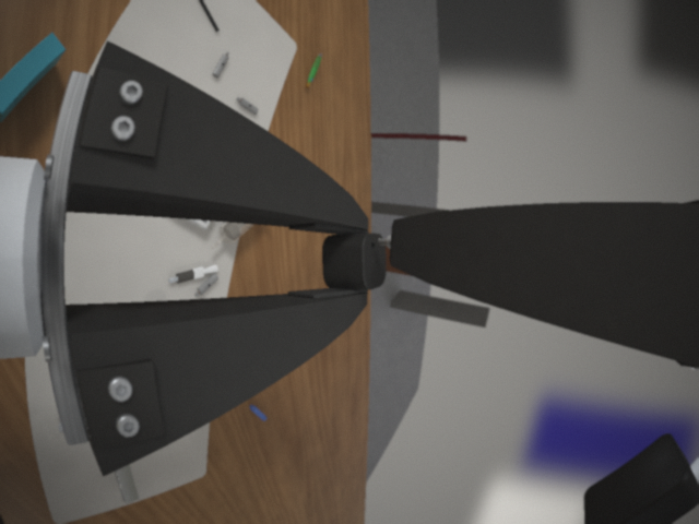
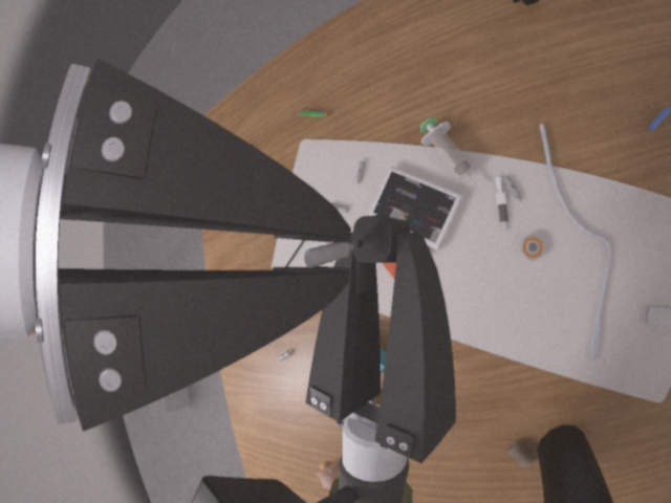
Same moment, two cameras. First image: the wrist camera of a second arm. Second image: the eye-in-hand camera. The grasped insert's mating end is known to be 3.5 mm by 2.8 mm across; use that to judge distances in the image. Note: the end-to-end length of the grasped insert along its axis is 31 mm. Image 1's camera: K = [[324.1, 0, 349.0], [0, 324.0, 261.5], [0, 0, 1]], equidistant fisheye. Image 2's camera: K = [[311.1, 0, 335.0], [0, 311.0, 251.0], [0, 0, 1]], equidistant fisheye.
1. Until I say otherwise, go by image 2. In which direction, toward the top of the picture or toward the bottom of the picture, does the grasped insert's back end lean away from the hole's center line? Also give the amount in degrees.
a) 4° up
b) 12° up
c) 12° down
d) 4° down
c

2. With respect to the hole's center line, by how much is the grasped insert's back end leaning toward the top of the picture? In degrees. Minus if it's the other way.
-12

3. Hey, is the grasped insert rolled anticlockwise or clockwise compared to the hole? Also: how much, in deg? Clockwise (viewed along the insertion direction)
Hard to tell from this view: somewhere between 12° clockwise and 23° anticlockwise. A closer look or another angle would help.

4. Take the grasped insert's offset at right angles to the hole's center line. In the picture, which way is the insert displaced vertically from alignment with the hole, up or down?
Down

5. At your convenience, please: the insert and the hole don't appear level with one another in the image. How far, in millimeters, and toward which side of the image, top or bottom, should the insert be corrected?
Toward the top, 1.9 mm

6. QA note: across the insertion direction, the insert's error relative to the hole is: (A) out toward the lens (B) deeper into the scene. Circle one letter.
B

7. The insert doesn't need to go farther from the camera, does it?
No, it doesn't.

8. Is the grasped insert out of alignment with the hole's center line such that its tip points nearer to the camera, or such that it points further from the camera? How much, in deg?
Further, 6°

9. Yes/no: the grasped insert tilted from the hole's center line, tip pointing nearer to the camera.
No
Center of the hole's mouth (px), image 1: (373, 245)
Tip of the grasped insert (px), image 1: (380, 240)
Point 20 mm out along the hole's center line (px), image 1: (419, 244)
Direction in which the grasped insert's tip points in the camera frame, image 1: [-0.75, -0.11, 0.65]
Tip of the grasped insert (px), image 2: (351, 246)
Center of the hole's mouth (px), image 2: (359, 243)
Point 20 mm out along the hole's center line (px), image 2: (331, 241)
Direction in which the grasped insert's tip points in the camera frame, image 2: [0.61, -0.18, 0.77]
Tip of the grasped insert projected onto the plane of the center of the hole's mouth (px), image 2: (356, 247)
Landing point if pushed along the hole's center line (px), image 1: (371, 241)
